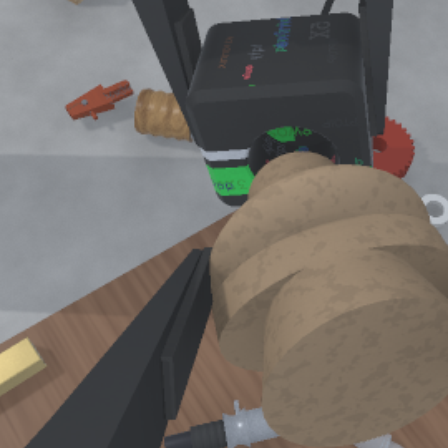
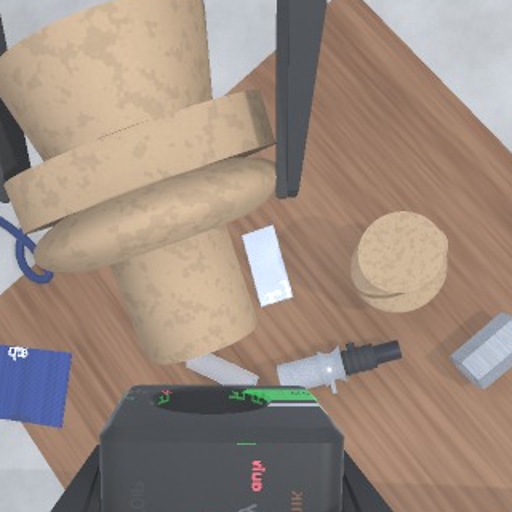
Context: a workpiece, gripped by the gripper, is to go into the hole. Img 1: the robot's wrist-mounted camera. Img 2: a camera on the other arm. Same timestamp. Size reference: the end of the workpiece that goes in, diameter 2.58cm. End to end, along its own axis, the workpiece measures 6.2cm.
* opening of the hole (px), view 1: (293, 164)
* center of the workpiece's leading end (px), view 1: (295, 189)
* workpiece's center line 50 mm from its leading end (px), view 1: (352, 330)
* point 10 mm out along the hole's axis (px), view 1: (291, 189)
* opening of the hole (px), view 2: (210, 399)
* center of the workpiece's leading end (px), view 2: (202, 342)
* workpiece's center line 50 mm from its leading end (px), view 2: (120, 111)
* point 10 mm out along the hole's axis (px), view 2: (210, 355)
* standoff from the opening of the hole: 13.4 mm
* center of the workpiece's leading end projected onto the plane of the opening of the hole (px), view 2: (202, 402)
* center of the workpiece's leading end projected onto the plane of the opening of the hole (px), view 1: (298, 156)
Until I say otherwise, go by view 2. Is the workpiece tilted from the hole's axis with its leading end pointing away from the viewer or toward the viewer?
away
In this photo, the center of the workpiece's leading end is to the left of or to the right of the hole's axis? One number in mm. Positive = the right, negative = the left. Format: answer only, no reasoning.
-1.8
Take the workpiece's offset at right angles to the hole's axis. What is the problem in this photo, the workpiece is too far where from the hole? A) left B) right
A
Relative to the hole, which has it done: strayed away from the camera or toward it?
toward
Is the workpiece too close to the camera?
Yes.
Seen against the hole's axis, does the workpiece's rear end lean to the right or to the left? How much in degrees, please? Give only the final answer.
left, 19°
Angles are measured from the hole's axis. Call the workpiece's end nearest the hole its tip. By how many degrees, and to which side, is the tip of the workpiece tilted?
19° to the right
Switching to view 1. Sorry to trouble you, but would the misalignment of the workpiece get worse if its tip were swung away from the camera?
Yes
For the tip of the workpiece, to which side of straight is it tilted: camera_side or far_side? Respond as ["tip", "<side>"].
["tip", "far_side"]
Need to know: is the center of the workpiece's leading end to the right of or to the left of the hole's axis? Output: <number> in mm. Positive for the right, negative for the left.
+1.1
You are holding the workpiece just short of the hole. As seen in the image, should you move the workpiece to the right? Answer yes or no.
No
